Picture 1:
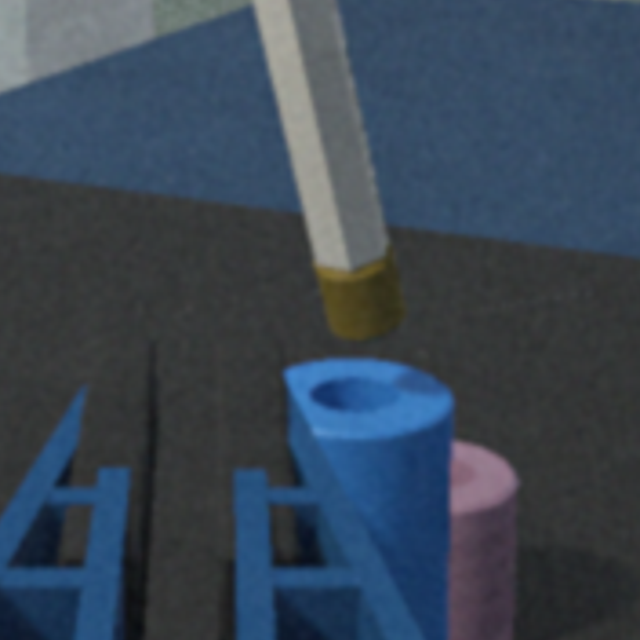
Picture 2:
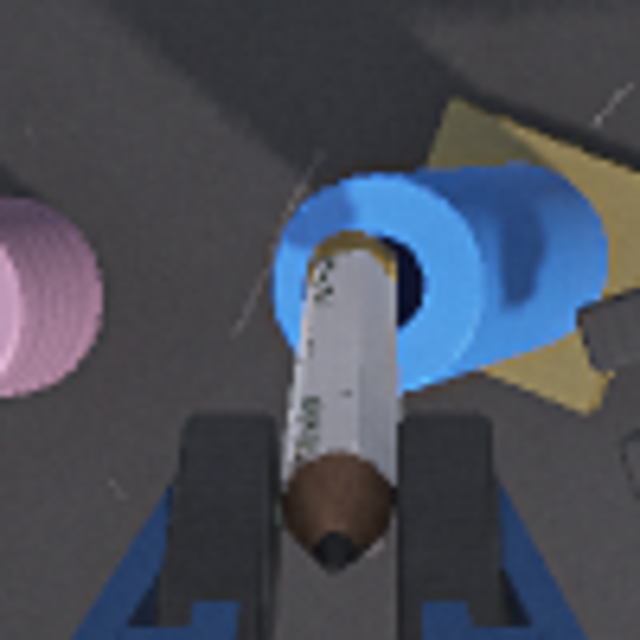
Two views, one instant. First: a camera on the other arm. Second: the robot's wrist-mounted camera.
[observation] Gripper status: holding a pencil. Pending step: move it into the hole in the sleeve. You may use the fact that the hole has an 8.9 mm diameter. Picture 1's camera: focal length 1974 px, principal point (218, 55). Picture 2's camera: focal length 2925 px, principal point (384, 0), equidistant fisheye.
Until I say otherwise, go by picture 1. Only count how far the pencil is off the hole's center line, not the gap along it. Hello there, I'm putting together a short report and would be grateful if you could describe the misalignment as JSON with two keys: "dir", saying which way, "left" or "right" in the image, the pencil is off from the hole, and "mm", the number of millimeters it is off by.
{"dir": "right", "mm": 1.4}
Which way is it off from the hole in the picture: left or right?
Right
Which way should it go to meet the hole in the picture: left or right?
Left
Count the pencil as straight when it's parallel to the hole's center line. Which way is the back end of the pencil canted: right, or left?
It's canted left.
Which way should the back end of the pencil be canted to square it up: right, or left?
It should be canted right.
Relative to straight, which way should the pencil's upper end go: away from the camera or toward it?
Its upper end should go away from the camera.
